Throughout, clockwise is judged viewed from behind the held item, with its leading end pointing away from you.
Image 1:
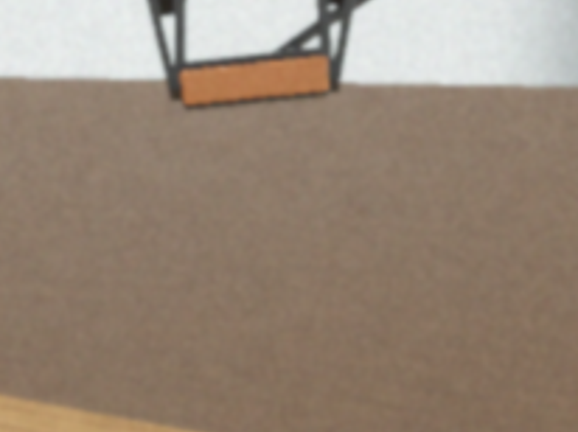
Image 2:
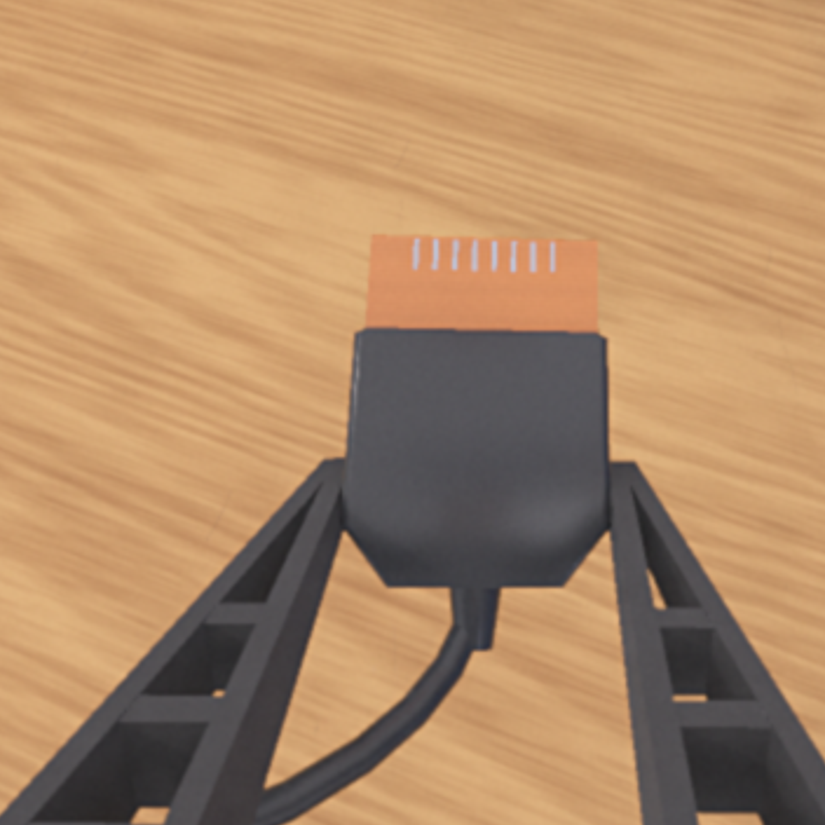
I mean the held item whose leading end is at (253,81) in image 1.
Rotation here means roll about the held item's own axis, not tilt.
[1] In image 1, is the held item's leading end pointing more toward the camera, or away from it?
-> Toward
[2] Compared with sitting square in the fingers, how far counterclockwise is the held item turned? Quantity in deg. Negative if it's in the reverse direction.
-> -3
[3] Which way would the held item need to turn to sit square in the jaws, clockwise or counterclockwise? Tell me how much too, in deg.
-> 3° counterclockwise
